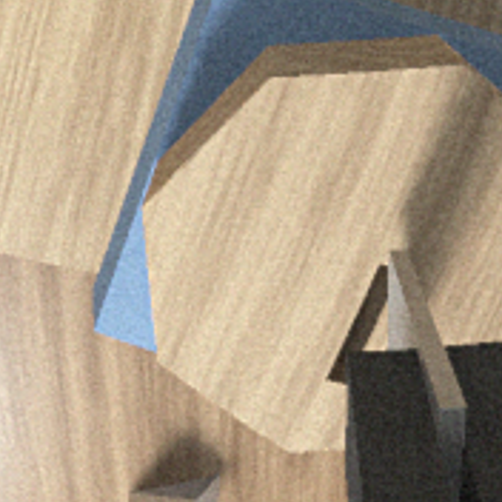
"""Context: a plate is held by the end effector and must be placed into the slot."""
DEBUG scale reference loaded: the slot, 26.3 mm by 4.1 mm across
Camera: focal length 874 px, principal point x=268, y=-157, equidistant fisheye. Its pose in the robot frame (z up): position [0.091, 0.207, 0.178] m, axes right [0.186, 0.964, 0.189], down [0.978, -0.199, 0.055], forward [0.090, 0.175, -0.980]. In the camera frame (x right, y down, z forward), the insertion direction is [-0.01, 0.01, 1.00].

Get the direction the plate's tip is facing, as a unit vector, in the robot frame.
[0.20, 0.17, -0.96]
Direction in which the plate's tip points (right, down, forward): [0.02, 0.11, 0.99]

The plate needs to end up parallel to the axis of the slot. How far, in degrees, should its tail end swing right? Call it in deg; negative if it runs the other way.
+0.2

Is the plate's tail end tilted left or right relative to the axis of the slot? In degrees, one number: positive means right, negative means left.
-0.2

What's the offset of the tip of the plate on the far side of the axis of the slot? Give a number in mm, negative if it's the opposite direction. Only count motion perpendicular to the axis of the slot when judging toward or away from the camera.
-4

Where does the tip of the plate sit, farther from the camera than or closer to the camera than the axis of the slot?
Closer
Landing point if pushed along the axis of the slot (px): x=392, y=300

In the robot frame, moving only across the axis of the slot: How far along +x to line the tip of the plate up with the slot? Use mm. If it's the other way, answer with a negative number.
+4
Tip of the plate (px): x=396, y=314

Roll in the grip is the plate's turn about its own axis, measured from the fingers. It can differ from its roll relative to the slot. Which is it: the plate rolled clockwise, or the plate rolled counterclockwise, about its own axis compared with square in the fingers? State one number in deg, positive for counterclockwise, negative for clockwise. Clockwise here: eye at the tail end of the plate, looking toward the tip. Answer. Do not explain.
0.0

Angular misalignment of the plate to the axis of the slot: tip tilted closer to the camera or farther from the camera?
Farther

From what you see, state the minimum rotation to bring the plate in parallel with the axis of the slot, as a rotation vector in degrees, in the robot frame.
[-1, 6, 1]

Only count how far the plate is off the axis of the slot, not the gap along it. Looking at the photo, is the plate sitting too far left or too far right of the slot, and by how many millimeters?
Too far right, 6 mm

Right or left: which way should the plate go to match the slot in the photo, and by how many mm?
Left, 6 mm
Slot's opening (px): x=363, y=326

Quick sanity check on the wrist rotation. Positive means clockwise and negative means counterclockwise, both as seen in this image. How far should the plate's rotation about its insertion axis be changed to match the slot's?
21.0°

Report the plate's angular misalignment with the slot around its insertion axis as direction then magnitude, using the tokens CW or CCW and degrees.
CCW 21.0
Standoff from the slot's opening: 5 mm
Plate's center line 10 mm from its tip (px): x=403, y=339
